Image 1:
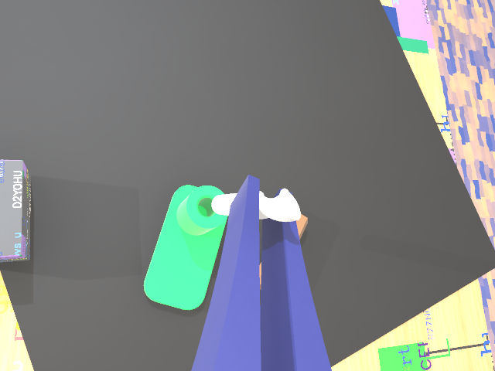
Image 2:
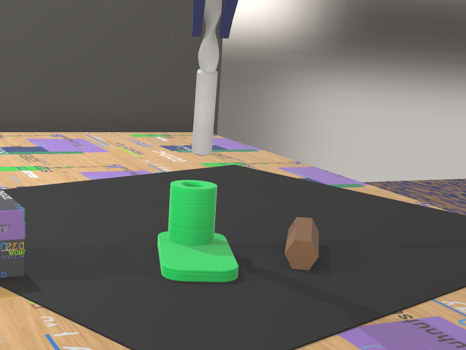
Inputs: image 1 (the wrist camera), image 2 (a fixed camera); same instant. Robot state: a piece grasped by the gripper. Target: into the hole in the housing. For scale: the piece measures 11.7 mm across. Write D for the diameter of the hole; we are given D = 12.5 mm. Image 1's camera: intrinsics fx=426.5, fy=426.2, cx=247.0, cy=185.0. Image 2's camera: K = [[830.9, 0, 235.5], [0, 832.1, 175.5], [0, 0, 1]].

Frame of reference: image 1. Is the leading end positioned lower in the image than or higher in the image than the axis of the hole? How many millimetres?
Lower, 2.2 mm
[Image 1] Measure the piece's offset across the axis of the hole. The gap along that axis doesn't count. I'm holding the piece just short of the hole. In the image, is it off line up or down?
down
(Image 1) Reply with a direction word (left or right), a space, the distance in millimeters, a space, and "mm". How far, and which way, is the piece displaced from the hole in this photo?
right 2.8 mm
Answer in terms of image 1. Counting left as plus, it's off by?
-2.8 mm
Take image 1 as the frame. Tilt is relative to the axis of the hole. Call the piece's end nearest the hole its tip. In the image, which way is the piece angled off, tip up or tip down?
Tip up
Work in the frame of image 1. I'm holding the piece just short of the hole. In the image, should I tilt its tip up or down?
Down
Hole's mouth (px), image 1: (208, 206)
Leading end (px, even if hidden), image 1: (220, 204)
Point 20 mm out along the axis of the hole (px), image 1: (216, 200)
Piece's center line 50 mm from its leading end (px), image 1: (243, 204)
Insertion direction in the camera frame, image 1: [-0.33, 0.23, 0.91]
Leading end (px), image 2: (201, 153)
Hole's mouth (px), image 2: (193, 184)
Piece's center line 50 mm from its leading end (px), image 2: (207, 69)
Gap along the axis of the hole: 19.0 mm
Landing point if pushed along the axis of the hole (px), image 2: (199, 185)
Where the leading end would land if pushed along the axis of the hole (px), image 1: (212, 210)
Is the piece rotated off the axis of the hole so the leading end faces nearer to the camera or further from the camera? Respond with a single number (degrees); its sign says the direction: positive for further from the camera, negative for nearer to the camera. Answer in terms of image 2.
11.8
